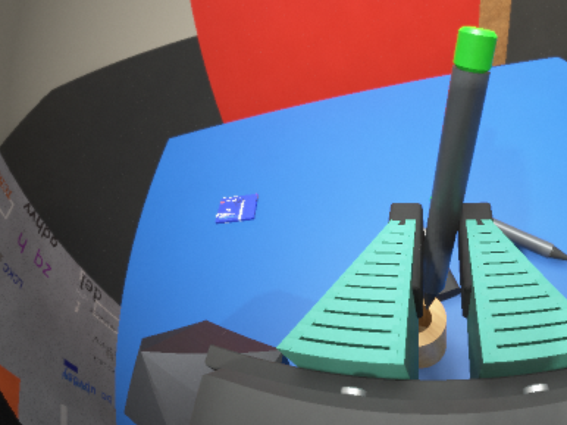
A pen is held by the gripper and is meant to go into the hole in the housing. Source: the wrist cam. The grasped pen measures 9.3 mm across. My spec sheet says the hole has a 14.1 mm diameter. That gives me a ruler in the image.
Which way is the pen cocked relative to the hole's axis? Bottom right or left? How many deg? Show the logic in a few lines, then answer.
Bottom at [427, 308]
50 mm back along its center line: [446, 203]
If it were straight, that would be at [418, 227]
The difference has a component of 32.6 px right
At about 3.66 px/mm, that's 32.6 / 3.66 = 8.9 mm
Its top leans asin(8.9 / 50) = 10° that way, so its bottom points left
Final answer: left, 10°
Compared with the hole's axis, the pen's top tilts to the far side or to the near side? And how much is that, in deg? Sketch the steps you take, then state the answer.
Bottom at [427, 308]
50 mm back along its center line: [446, 203]
If it were straight, that would be at [418, 227]
The difference has a component of 25.5 px to the far side
At about 2.77 px/mm, that's 25.5 / 2.77 = 9.2 mm
Its top leans asin(9.2 / 50) = 11° that way, so its bottom points to the near side
Final answer: far side, 11°
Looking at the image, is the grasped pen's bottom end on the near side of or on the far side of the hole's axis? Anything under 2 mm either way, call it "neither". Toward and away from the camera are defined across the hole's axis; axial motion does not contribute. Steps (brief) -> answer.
Bottom at [427, 308], hole at [414, 317]
Gap along the axis ≈ 10.2 mm
Pushed straight in, it lands at [428, 318]
Its miss has a component of 2.7 px to the near side
Scale that way ≈ 2.2 px/mm
Offset = 2.7 / 2.2 = 1.2 mm
Final answer: neither
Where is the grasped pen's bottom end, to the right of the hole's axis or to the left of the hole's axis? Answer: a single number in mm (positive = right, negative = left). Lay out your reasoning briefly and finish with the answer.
Bottom at [427, 308], hole at [414, 317]
Gap along the axis ≈ 10.2 mm
Pushed straight in, it lands at [428, 318]
Its miss has a component of 13.5 px right
Scale that way ≈ 2.5 px/mm
Offset = 13.5 / 2.5 = 5.4 mm
Final answer: 5.4
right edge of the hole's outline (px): [431, 315]
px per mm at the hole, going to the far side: 2.2
